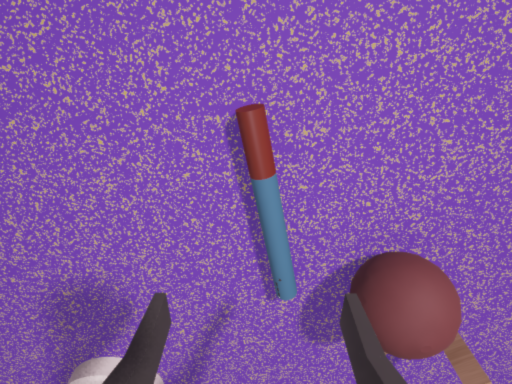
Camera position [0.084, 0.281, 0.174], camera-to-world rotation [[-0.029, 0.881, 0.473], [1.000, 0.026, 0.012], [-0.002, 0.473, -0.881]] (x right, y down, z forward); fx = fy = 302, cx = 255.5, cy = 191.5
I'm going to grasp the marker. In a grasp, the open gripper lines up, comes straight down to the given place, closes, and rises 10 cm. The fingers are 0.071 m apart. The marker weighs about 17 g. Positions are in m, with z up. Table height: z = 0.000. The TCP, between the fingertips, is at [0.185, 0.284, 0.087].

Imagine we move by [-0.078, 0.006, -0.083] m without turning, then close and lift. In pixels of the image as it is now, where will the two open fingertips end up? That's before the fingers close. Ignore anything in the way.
[204, 79] and [338, 80]

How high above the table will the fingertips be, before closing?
0.004 m

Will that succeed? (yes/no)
no

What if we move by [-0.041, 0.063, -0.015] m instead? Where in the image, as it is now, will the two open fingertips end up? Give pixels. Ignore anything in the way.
[329, 207] and [511, 207]

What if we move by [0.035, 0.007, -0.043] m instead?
[206, 291] and [326, 291]

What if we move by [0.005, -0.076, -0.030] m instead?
[33, 262] and [175, 263]

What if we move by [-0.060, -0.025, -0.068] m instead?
[141, 118] and [279, 118]

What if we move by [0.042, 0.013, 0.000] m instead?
[205, 370] and [354, 370]

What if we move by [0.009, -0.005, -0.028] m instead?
[174, 274] and [314, 275]

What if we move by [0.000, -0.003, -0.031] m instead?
[178, 257] and [320, 258]

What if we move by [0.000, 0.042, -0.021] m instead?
[269, 273] and [419, 274]
